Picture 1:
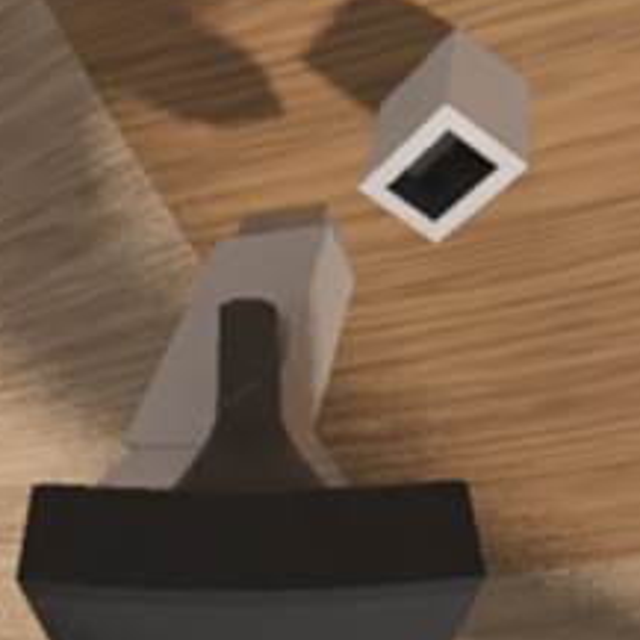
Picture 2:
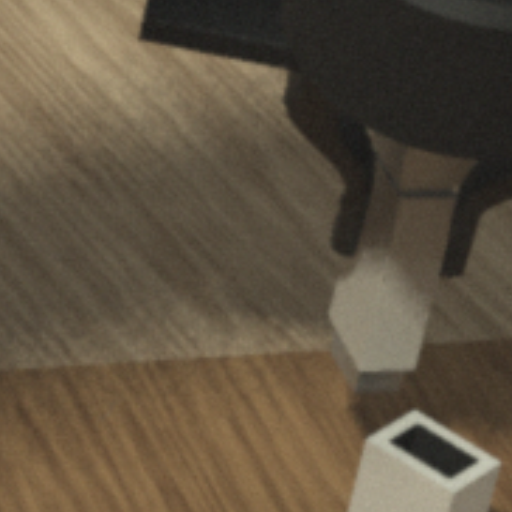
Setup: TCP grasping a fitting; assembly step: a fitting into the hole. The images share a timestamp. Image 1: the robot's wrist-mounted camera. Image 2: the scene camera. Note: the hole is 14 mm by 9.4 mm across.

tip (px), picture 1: (296, 230)
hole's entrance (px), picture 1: (441, 177)
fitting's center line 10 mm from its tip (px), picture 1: (280, 276)
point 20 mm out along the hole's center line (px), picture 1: (424, 279)
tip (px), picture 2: (363, 371)
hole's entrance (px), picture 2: (433, 450)
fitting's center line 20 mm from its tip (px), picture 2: (386, 282)
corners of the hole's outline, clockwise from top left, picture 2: (386, 441), (417, 422), (480, 460), (450, 480)
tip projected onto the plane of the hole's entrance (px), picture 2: (363, 372)
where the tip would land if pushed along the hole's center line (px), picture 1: (297, 229)
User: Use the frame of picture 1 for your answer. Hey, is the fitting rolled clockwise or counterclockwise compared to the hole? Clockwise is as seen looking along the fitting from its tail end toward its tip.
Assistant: clockwise
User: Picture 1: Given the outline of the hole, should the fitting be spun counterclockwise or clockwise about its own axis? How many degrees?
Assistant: 33.5 degrees counterclockwise
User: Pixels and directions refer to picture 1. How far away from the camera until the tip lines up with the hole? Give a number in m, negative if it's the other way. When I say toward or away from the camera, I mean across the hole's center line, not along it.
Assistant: -0.0162
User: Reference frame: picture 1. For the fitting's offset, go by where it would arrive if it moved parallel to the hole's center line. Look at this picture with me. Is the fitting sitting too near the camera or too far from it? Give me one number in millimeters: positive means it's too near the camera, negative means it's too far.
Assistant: -16.2 mm
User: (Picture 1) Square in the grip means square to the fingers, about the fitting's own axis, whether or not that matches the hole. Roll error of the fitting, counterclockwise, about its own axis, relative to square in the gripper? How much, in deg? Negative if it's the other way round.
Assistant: +23.1
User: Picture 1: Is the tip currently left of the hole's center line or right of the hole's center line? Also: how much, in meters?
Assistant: 0.0181 m left
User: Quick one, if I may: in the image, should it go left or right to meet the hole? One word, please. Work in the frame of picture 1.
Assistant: right
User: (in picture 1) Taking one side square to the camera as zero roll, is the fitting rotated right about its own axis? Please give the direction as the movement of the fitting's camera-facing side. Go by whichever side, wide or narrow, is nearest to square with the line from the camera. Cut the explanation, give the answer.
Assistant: no
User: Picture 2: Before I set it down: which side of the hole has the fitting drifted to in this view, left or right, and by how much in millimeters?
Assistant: Left, 15.5 millimeters
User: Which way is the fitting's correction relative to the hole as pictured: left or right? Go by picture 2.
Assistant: Right
